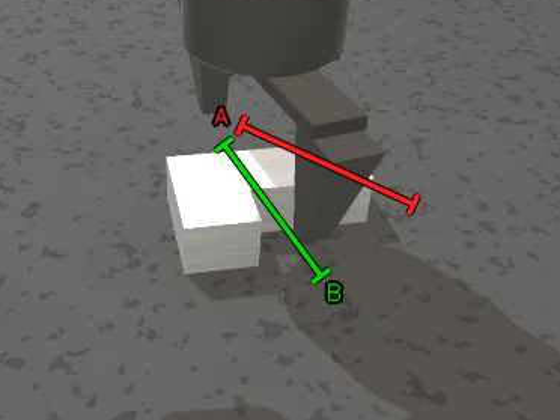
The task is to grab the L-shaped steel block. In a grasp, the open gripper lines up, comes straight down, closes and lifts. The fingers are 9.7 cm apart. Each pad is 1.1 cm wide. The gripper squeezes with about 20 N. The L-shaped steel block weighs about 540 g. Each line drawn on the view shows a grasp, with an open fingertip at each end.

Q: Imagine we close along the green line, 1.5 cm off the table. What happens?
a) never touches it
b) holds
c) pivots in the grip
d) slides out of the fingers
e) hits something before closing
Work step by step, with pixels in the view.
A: Open fingertips: (224, 144) and (321, 276)
Way in: clear.
The fingers overlap it by 0.8 cm from their tips.
Width at the pads: 3.4 cm
Once gripped, the pads press on it head-on.
Weight: about 540 g
Center of mass: (257, 197), 0.6 cm horizontally from the middle of where it's gripped
The pads can hold that.
Answer: b
